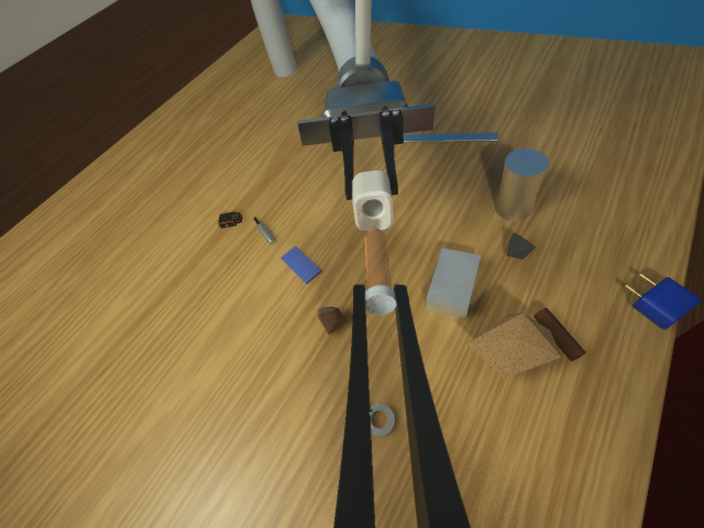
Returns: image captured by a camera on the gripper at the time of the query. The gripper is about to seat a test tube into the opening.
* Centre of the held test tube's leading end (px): [374, 227]
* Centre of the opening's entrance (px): [373, 209]
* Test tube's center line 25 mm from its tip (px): [377, 259]
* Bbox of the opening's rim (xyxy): [363, 200, 383, 217]
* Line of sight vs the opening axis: 34.0°
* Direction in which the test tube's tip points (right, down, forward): [0.00, -0.67, 0.74]
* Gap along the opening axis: 24 mm
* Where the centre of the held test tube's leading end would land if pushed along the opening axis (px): [372, 202]
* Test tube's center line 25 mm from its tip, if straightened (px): [377, 260]
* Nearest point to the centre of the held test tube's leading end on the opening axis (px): [375, 235]
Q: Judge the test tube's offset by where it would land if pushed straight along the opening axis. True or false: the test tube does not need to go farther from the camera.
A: False
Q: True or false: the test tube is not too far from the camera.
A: True
